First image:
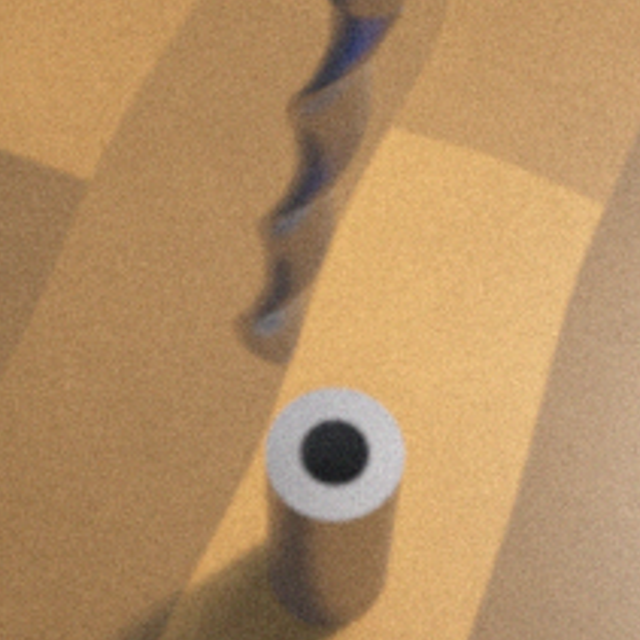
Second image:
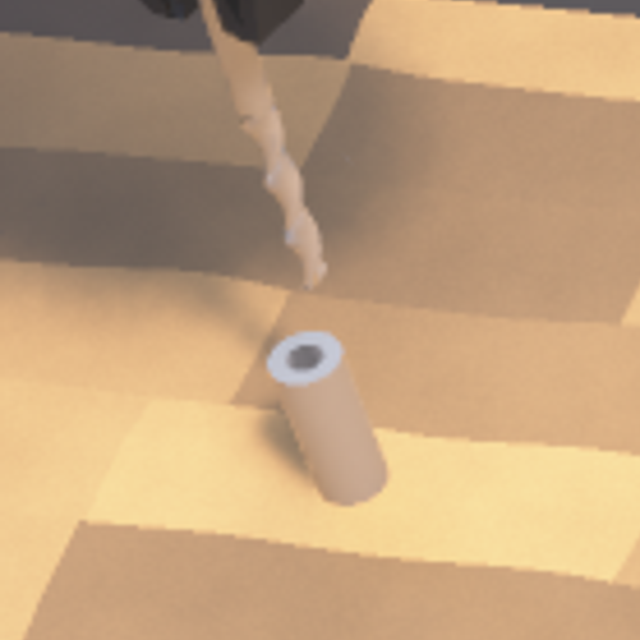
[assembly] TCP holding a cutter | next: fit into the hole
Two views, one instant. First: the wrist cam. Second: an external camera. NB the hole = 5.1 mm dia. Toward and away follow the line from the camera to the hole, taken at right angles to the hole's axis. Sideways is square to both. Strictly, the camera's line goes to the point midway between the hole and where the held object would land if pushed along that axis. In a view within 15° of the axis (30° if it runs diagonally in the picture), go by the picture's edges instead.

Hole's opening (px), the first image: (334, 452)
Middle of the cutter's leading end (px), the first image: (261, 342)
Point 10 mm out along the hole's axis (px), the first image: (338, 393)
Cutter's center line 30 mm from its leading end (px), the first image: (341, 62)
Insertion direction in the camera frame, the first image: [-0.06, 0.57, 0.82]
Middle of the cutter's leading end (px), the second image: (314, 276)
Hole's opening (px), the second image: (304, 357)
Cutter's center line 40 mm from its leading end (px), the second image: (248, 85)
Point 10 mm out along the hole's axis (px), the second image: (284, 305)
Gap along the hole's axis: 10 mm
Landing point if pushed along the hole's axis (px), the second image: (334, 326)
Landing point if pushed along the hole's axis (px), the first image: (263, 402)

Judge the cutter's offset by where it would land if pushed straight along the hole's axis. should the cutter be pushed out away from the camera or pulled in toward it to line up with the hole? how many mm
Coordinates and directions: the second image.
pulled in toward the camera, 4 mm

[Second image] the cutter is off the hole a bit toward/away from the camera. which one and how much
away, 4 mm

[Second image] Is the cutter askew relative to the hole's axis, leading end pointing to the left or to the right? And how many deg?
Left, 1°

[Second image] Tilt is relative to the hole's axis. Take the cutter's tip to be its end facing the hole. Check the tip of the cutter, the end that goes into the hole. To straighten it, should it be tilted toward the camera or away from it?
Toward the camera
